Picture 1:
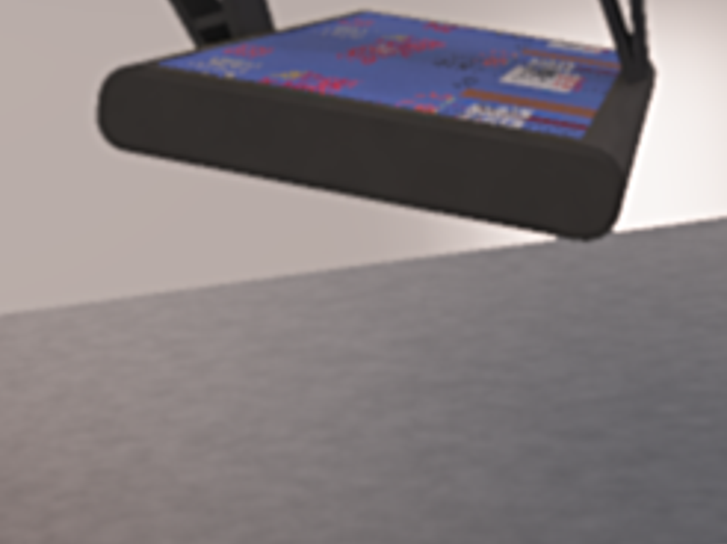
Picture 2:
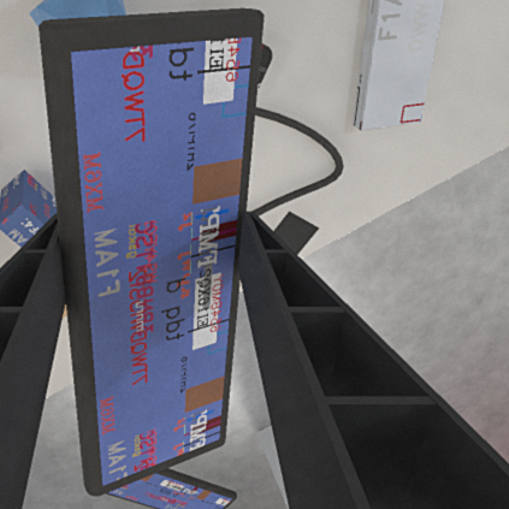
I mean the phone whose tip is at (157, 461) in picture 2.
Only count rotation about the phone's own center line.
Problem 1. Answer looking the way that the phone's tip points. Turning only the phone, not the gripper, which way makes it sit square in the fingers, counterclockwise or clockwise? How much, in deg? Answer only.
Clockwise, 25 degrees
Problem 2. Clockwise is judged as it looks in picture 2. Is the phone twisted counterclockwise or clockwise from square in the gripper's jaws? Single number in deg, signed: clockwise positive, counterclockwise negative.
-25
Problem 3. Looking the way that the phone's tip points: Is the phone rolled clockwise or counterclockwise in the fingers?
Counterclockwise
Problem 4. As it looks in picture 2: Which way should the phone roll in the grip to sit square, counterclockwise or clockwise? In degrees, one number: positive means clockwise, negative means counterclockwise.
25
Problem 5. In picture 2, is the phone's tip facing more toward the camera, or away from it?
Away
